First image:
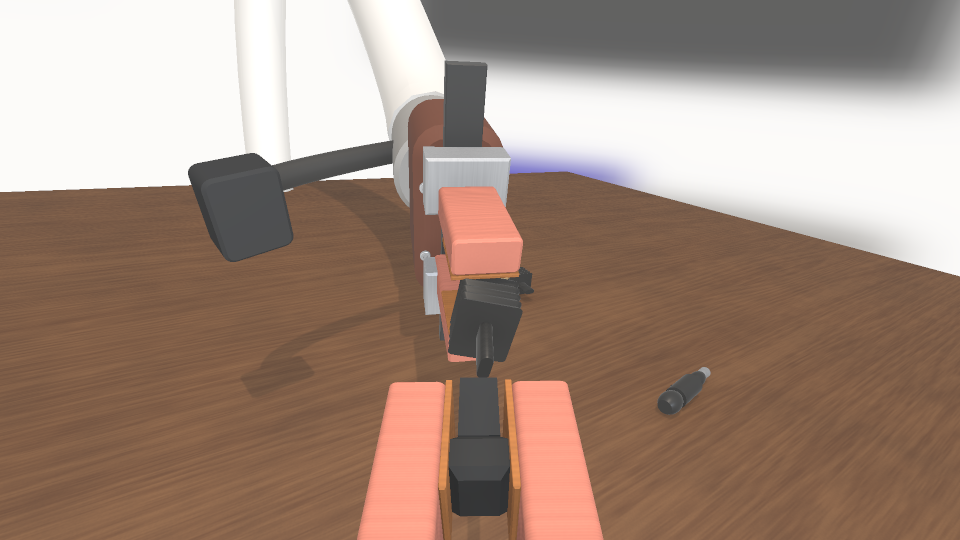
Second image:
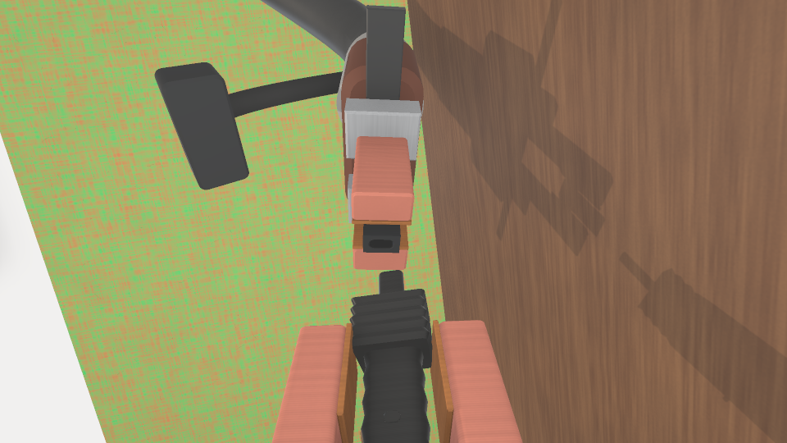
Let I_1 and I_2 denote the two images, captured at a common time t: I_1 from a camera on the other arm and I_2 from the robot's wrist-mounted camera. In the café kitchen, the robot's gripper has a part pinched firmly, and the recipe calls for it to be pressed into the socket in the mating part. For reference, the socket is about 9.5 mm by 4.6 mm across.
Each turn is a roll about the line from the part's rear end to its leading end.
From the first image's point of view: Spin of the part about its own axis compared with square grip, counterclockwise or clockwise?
clockwise

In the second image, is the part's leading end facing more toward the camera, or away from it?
away

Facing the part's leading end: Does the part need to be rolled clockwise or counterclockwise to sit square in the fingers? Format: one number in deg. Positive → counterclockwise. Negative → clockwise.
9

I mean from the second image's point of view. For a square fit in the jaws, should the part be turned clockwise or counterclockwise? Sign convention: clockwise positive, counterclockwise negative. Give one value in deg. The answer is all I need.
9

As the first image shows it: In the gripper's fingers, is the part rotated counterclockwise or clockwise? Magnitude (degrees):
9 deg clockwise
